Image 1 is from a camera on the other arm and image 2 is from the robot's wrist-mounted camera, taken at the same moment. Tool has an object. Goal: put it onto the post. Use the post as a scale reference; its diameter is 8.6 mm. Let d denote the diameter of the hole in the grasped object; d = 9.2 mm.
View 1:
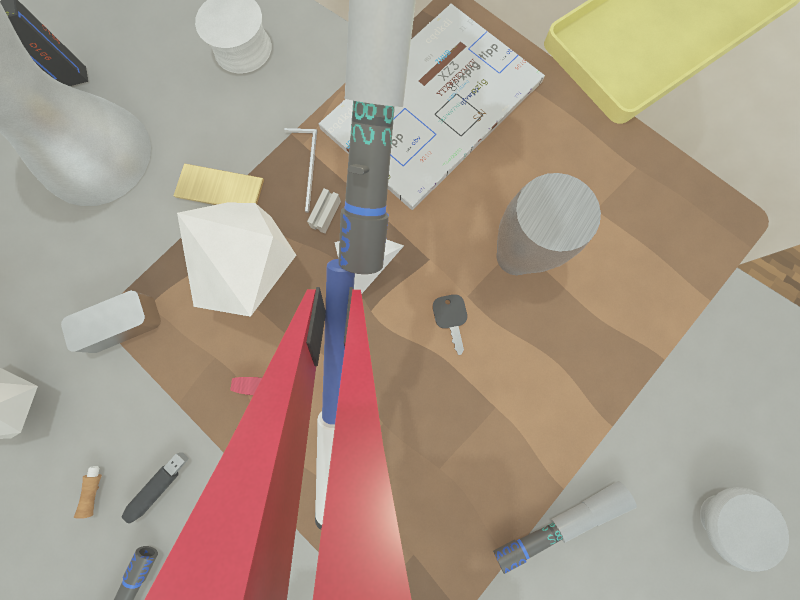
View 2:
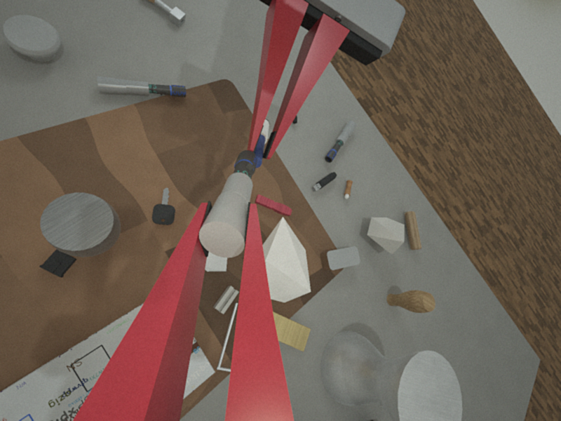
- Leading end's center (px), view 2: (247, 159)
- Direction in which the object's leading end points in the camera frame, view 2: [-0.01, -0.50, 0.87]
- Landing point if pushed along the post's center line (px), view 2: (247, 159)
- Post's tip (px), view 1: (341, 263)

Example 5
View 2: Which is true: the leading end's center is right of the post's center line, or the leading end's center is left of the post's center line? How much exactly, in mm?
5.8 mm left

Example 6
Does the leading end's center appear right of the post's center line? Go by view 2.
No
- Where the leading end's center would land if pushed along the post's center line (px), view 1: (360, 265)
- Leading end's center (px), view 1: (360, 264)
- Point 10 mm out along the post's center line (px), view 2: (254, 167)
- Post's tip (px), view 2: (255, 162)
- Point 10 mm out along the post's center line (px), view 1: (343, 231)
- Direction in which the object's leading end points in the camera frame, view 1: [-0.13, 0.86, 0.50]

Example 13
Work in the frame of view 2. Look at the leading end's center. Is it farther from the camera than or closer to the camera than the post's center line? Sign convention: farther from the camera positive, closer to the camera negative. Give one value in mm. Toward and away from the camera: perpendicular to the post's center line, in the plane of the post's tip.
-0.4
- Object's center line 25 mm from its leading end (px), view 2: (243, 172)
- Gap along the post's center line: 0.2 mm

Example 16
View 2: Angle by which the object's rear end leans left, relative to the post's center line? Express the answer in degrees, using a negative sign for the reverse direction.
0
